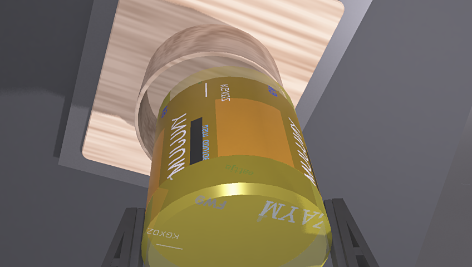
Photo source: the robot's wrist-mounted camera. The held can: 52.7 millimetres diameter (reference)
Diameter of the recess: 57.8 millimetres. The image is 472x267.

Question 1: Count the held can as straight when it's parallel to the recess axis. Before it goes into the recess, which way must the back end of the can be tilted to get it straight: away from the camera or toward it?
The back end must be tilted 5° toward the camera.

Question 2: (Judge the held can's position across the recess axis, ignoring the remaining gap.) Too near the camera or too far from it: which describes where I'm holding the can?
Too near the camera.

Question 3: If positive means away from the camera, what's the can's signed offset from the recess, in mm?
-1.8 mm

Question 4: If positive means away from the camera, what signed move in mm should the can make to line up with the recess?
+1.8 mm

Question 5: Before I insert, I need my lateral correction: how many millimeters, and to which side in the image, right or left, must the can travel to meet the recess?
5.4 mm, left
